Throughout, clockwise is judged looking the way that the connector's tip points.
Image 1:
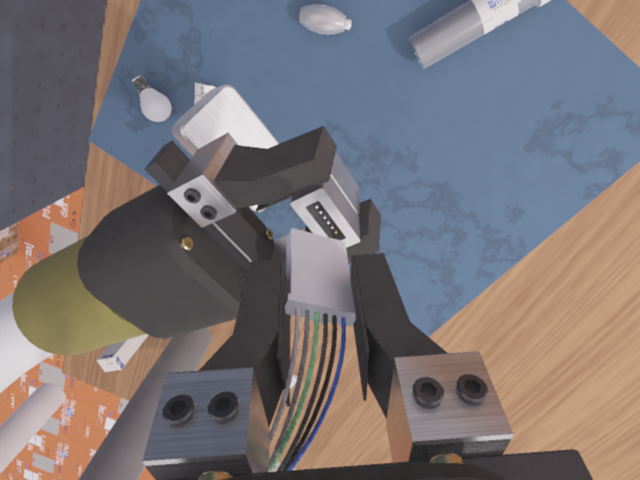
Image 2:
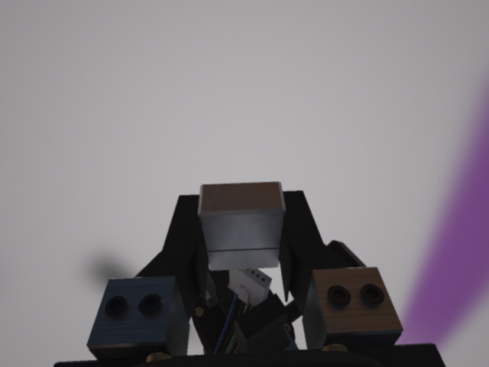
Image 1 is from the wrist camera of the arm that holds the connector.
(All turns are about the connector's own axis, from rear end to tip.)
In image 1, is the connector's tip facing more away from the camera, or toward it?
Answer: Away

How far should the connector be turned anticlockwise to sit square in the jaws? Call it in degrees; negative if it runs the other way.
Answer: 23
